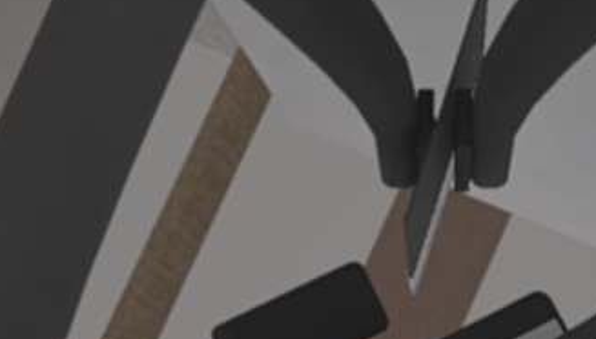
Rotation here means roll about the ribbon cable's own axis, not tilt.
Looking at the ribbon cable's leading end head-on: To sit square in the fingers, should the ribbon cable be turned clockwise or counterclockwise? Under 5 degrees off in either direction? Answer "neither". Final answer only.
clockwise
